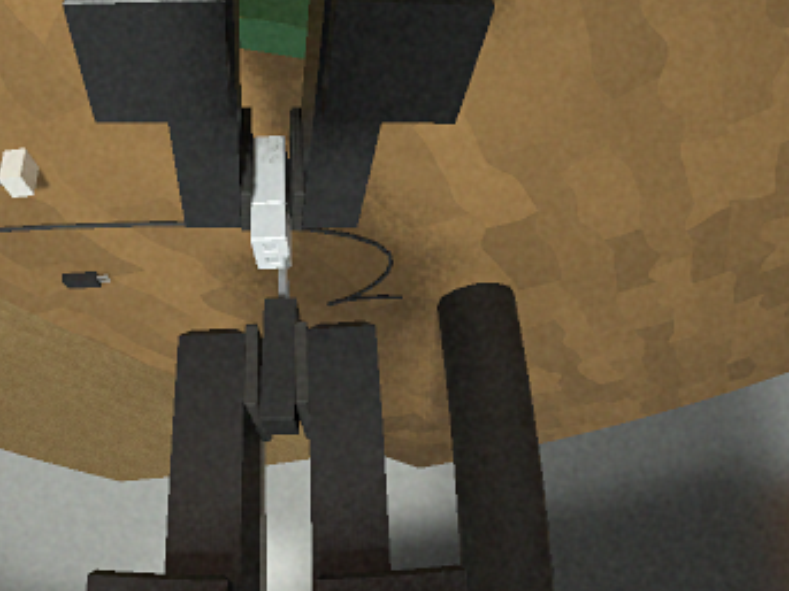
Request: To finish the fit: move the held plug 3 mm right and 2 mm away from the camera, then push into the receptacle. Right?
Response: Not yet. That move goes the wrong way. Move the held plug 3 mm left and 2 mm away from the camera. Then slide it straight in.
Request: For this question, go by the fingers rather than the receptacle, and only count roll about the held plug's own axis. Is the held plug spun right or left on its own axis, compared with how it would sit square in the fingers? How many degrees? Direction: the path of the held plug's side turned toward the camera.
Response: Can't tell exactly from this view: probably between 17° left and 16° right. I'd look again from closer, or from another side.
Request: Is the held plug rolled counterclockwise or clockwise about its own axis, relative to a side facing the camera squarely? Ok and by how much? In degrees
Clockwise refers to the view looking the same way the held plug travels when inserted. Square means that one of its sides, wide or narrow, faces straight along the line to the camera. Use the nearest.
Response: Unclear from this view: probably between 2° counterclockwise and 35° counterclockwise. I'd look again from closer, or from another side.
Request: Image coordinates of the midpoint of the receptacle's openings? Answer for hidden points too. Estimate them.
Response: (271, 254)
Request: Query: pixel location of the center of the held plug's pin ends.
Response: (284, 275)
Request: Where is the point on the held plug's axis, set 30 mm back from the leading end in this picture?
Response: (280, 418)
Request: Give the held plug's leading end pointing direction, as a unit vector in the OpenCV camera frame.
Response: [0.04, -0.80, 0.59]
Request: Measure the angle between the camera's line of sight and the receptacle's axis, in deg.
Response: 59°
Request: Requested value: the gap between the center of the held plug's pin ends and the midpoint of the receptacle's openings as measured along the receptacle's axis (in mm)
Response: 6 mm
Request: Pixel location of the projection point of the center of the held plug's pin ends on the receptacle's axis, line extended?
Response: (271, 279)
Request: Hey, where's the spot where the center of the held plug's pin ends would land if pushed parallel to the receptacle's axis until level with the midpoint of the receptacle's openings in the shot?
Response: (284, 250)
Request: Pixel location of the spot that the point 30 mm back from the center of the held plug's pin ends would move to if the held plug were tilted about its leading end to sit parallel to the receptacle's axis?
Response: (285, 417)
